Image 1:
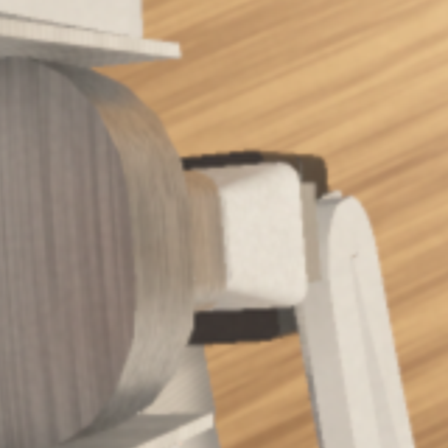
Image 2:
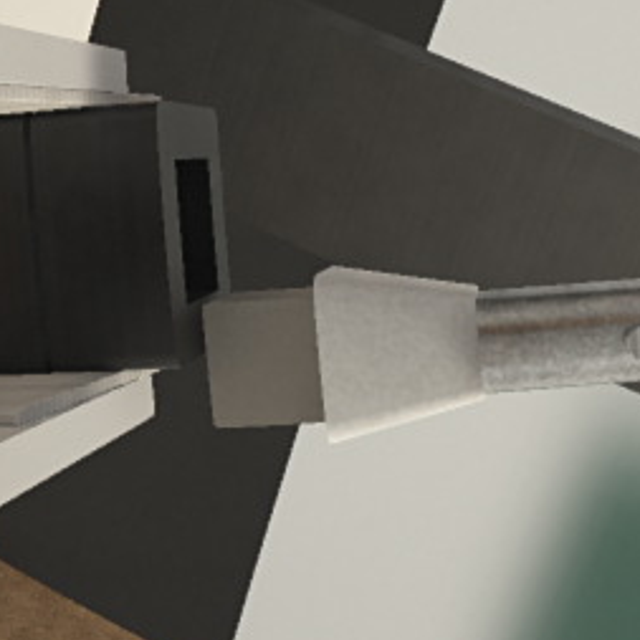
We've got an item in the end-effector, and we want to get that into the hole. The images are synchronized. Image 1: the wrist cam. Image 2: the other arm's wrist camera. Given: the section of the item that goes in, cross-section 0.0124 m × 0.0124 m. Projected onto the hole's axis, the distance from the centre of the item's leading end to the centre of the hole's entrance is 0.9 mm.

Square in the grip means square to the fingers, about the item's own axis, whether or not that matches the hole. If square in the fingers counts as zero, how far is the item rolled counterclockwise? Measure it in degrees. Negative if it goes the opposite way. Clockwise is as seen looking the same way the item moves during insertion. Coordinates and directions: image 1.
0
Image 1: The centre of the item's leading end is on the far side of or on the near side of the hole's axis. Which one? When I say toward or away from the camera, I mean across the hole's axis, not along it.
near side
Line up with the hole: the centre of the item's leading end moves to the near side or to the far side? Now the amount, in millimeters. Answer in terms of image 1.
far side, 13.6 mm
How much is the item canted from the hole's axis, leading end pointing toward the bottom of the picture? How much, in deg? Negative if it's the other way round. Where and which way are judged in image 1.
0
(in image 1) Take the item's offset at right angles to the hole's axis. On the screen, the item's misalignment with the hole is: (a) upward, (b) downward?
(a) upward
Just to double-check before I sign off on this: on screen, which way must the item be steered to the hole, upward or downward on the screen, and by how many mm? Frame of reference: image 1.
Downward, 1.2 mm
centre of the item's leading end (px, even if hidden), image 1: (275, 234)
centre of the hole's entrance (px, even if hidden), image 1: (185, 251)
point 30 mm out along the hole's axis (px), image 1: (75, 261)
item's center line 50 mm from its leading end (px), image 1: (86, 248)
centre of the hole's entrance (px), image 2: (197, 228)
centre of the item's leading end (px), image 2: (220, 357)
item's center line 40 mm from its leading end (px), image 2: (606, 331)
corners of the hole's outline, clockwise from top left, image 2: (174, 158), (208, 158), (219, 290), (186, 305)
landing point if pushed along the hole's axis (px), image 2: (212, 358)
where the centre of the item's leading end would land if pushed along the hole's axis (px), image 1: (277, 234)
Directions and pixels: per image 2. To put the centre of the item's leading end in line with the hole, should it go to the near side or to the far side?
near side
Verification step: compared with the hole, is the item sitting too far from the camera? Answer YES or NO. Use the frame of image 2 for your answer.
YES
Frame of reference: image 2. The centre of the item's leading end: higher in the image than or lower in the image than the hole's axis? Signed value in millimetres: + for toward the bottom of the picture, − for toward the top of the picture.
13.4
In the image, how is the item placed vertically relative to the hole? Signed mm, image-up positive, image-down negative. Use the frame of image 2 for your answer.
-13.4 mm
